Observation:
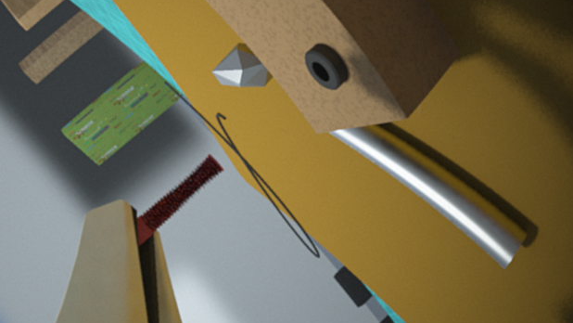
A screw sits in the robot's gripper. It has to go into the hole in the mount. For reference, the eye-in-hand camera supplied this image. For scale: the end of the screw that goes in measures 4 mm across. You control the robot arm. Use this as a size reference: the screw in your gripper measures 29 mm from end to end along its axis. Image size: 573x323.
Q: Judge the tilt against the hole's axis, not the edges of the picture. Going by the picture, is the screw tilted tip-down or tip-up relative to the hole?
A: tip-up

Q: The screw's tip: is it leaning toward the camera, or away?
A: toward

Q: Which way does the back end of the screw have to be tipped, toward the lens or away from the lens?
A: Toward the lens
